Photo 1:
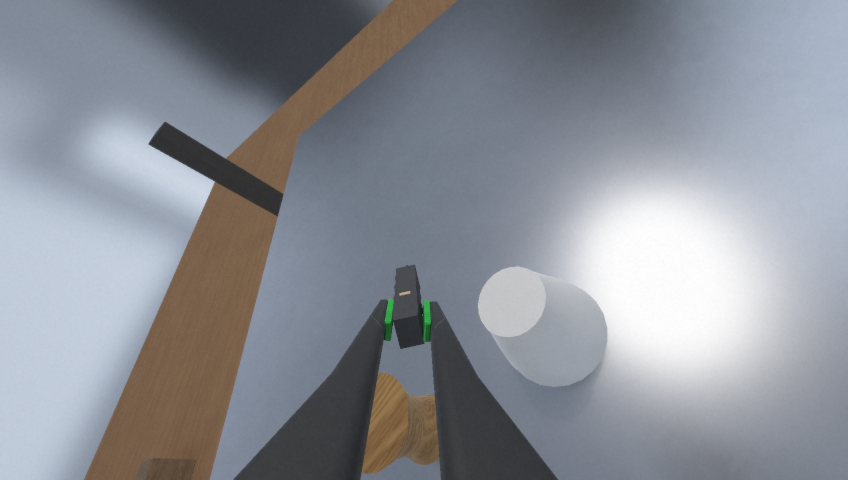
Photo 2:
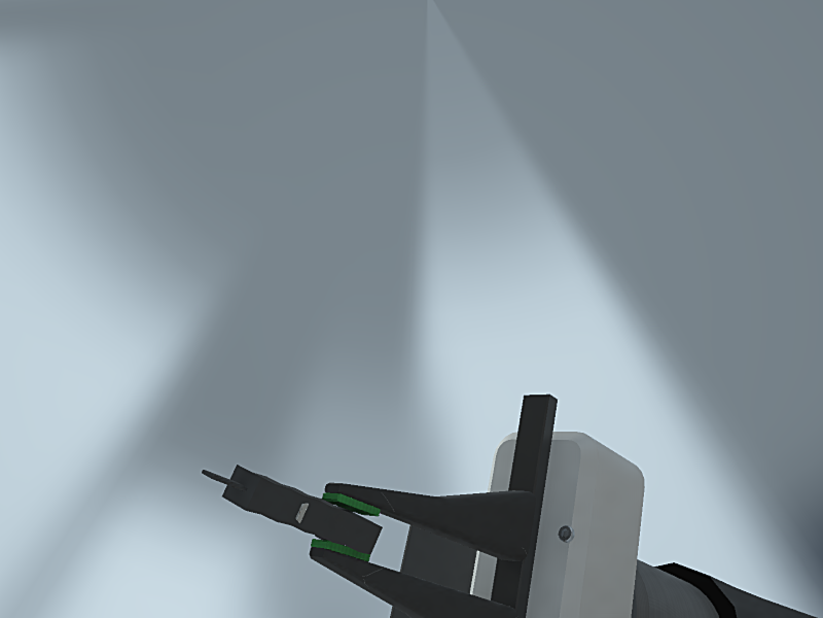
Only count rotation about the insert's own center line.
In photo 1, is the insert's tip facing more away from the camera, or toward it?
away
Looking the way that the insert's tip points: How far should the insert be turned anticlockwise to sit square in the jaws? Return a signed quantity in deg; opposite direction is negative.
-15
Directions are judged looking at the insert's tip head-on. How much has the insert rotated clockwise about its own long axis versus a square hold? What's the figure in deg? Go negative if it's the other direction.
15
